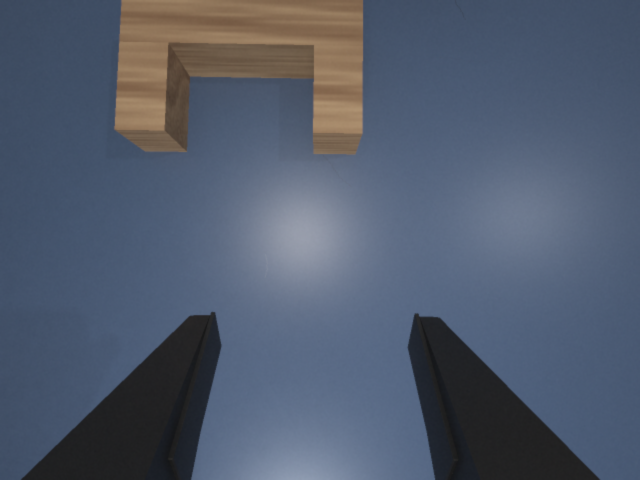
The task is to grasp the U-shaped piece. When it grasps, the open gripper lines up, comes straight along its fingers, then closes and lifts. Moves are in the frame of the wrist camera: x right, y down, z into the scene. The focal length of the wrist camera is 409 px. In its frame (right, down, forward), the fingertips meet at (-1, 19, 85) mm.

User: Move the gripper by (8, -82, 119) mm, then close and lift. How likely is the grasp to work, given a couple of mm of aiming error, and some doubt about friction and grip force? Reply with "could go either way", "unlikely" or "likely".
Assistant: likely
